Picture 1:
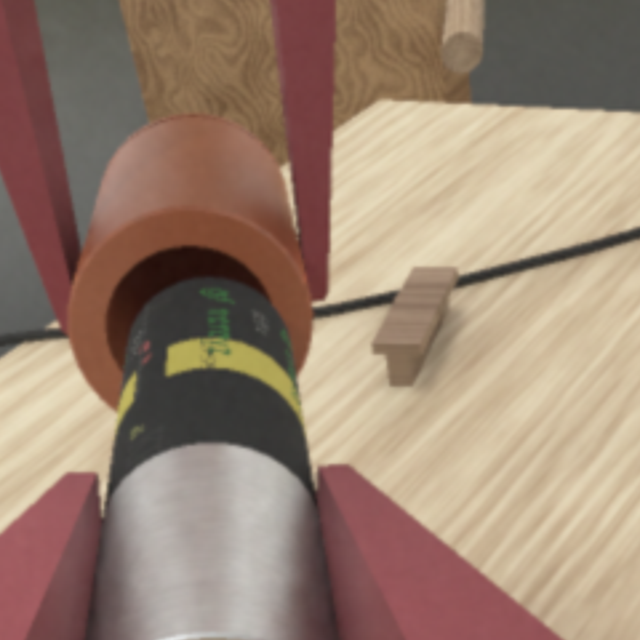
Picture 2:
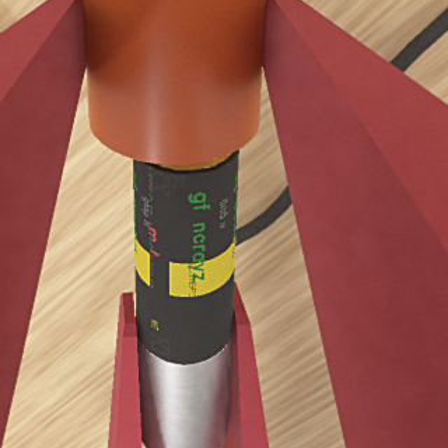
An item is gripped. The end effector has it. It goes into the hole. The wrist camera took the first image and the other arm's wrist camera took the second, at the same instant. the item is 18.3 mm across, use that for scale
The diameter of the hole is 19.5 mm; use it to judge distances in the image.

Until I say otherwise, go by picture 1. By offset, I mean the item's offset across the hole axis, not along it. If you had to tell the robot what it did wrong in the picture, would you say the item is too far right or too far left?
I'd say it's too far right.

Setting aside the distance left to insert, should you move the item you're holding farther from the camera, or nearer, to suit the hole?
Nearer
